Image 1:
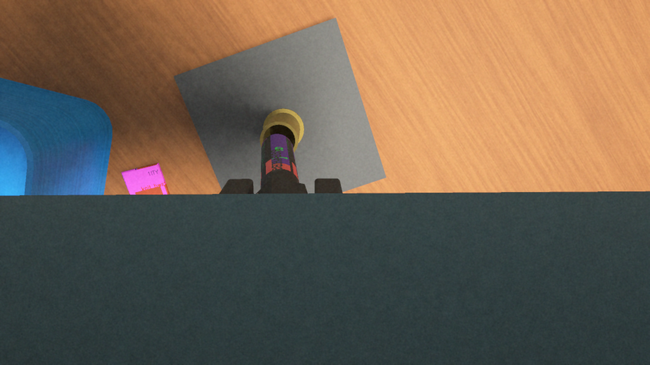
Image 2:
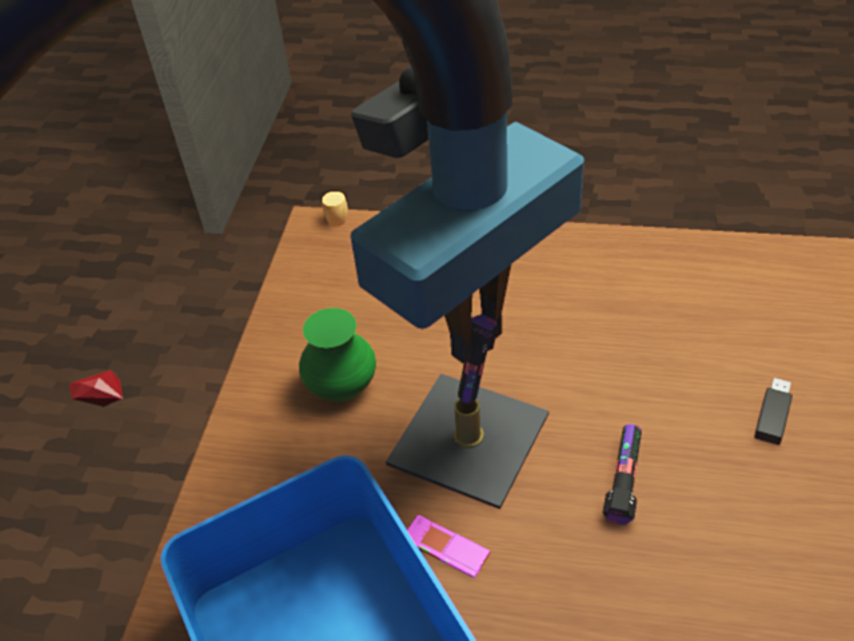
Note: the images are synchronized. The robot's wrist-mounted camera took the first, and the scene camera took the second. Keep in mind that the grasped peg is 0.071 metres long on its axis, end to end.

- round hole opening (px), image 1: (279, 140)
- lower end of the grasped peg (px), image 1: (277, 149)
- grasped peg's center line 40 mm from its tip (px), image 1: (280, 187)
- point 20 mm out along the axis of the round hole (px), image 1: (275, 149)
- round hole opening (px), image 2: (466, 405)
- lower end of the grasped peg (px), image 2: (467, 394)
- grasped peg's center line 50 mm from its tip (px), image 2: (477, 347)
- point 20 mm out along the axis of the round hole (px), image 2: (465, 387)
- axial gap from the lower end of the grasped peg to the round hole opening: 12.9 mm
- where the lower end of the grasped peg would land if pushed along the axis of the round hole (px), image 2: (468, 406)
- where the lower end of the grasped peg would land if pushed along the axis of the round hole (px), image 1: (279, 143)
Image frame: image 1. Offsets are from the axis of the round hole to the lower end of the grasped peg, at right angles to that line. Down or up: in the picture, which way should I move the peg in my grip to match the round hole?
up
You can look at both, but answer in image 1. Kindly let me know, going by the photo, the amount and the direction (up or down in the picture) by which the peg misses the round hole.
Down, 1.3 mm
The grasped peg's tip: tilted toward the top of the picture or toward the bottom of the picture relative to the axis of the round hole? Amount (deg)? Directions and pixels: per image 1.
up, 8°
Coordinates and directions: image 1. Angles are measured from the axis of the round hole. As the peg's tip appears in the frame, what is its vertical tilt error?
Tip tilted up
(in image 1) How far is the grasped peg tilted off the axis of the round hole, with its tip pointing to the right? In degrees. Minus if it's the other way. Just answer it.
-6
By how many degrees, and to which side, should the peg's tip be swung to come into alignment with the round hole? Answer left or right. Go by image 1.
6 degrees, right
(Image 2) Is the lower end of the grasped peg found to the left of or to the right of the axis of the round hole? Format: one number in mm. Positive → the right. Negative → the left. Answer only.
0.9
